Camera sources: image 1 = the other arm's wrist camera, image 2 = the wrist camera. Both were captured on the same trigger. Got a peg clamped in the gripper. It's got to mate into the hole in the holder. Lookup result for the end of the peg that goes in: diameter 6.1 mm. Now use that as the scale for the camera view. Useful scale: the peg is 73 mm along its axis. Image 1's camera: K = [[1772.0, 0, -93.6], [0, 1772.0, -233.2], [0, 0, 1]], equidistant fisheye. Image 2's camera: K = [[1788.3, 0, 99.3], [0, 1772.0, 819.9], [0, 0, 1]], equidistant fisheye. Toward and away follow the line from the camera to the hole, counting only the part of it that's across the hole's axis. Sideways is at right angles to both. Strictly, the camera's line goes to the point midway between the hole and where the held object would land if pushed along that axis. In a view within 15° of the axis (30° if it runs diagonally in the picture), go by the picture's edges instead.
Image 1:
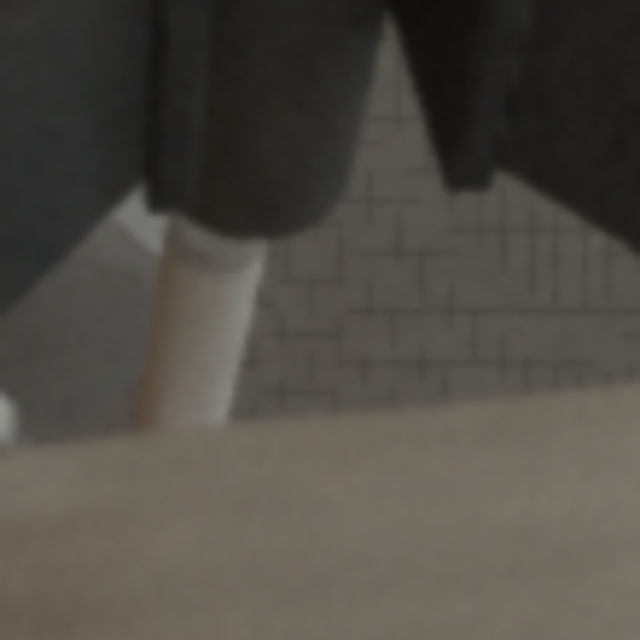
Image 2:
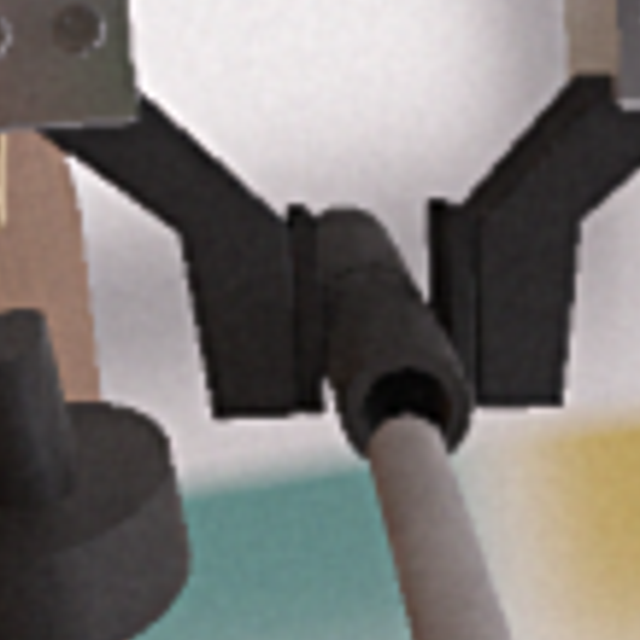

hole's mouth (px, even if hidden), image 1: (249, 161)
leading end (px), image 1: (218, 223)
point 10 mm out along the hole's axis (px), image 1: (233, 261)
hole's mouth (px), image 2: (407, 410)
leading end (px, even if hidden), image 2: (405, 449)
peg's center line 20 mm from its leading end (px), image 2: (437, 554)
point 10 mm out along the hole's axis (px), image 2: (423, 450)
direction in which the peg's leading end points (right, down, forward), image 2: [0.04, -0.55, 0.83]
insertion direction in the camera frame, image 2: [0.03, -0.52, 0.85]
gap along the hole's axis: 7.1 mm
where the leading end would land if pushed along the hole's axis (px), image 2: (394, 420)
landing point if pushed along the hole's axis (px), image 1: (228, 150)
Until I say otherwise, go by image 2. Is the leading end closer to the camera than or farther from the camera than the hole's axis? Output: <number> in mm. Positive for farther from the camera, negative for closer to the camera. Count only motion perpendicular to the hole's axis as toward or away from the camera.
0.4
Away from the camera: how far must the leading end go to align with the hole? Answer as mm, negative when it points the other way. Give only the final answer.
-0.4
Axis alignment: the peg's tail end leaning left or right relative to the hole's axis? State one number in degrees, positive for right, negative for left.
-1
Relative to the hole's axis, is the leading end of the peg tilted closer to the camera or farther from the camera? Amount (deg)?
2 degrees closer
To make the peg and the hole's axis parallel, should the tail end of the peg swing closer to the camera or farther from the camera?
closer
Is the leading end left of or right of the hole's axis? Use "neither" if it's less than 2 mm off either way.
neither
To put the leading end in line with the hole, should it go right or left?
right
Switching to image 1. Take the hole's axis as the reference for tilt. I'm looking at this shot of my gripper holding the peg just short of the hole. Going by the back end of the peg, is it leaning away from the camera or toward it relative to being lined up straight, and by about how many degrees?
Away from the camera, 2°
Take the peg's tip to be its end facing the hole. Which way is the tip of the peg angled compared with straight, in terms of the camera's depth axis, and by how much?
Toward the camera, 2°
